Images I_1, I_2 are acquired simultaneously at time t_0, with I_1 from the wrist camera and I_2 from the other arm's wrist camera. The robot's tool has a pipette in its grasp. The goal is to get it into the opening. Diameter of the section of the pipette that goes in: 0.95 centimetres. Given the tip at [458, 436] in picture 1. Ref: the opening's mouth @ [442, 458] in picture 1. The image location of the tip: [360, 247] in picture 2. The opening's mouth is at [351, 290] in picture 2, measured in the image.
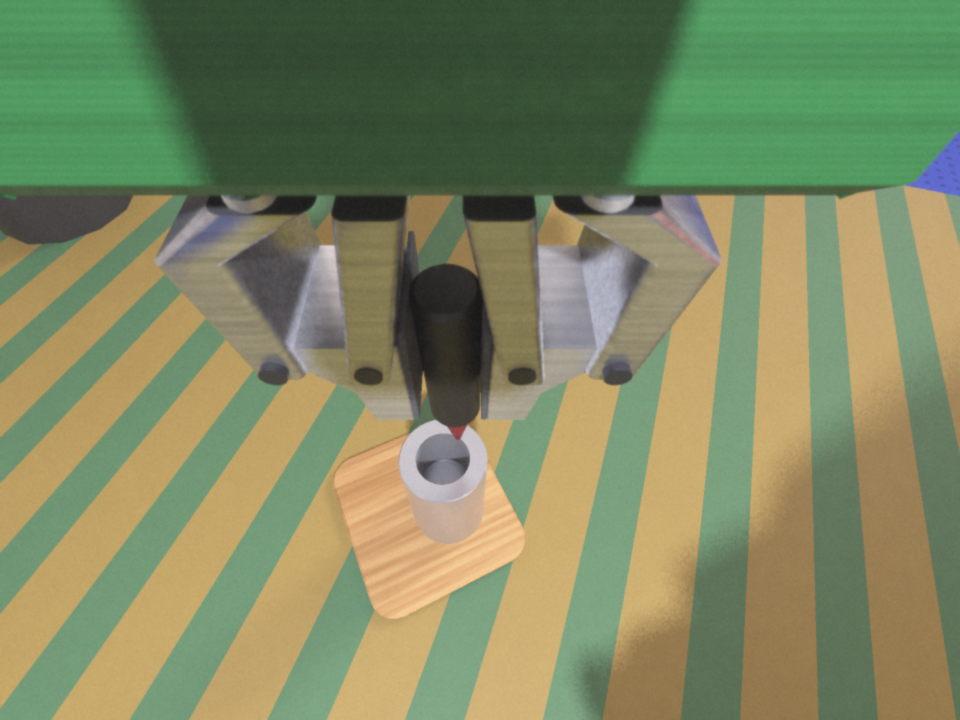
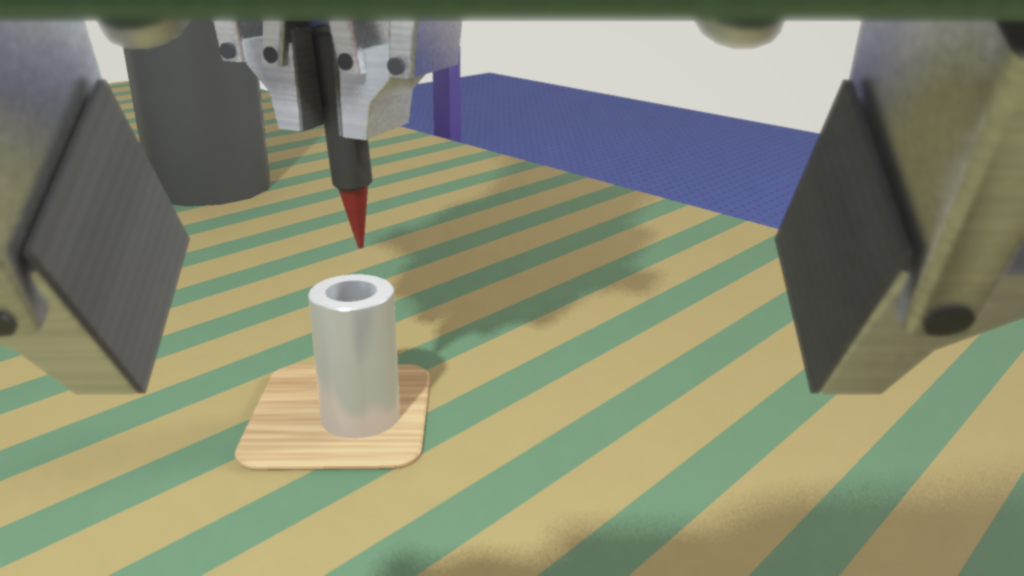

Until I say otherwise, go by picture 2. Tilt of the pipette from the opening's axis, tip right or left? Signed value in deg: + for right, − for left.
3.0
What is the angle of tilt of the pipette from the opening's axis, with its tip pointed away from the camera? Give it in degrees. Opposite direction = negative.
3.5
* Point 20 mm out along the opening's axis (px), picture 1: [439, 429]
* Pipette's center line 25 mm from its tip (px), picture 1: [454, 398]
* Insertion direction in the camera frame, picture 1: [0.00, 0.57, 0.82]
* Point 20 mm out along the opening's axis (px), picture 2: [347, 233]
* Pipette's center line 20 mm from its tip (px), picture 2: [353, 188]
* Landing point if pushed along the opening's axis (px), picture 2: [363, 294]
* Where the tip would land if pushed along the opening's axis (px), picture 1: [459, 459]
